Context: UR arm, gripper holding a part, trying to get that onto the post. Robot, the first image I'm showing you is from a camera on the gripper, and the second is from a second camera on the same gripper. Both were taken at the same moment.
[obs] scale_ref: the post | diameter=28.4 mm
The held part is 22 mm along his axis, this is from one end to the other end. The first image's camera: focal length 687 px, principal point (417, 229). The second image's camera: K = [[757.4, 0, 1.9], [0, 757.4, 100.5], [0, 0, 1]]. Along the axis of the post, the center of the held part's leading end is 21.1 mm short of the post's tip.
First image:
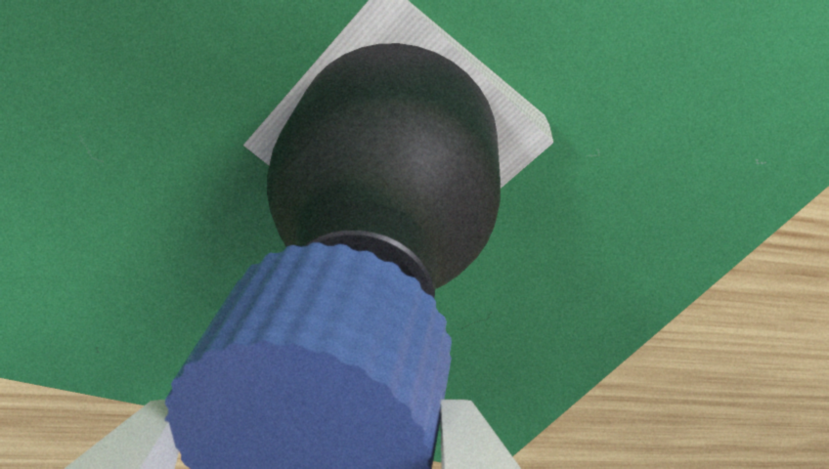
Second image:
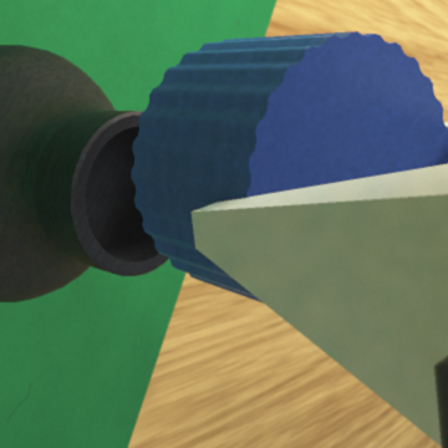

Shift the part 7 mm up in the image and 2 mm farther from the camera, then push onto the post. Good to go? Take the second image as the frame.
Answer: No. That move goes the wrong way. Swing the part's rear end 4.7° farther from the camera, pivoting on its leading end. Move the part 7 mm down in the image and 2 mm farther from the camera. Then guide it straight on.
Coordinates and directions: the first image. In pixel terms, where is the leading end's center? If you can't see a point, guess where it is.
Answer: (338, 339)
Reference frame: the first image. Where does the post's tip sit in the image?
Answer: (359, 296)
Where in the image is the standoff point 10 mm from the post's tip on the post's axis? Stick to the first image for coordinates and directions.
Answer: (350, 330)
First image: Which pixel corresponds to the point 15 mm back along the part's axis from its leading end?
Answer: (310, 410)
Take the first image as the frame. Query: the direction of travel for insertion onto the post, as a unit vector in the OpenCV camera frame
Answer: [0.07, -0.52, 0.85]
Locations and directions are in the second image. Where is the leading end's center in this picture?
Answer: (231, 161)
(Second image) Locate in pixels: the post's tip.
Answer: (139, 194)
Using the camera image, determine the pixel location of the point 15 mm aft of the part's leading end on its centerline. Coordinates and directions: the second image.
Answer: (314, 173)
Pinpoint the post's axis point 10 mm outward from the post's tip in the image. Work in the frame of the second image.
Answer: (181, 201)
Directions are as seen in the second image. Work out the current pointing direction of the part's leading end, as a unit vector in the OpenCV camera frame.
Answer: [-0.44, -0.03, 0.90]
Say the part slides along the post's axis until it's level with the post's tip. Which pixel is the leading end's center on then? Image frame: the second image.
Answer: (134, 151)
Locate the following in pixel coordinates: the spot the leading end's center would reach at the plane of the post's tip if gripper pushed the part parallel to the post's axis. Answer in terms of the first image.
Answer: (357, 263)
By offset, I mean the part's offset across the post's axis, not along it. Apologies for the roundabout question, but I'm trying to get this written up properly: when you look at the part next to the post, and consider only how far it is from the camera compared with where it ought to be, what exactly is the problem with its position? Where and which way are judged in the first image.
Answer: It's too close to the camera
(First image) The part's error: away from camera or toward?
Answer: Toward the camera.
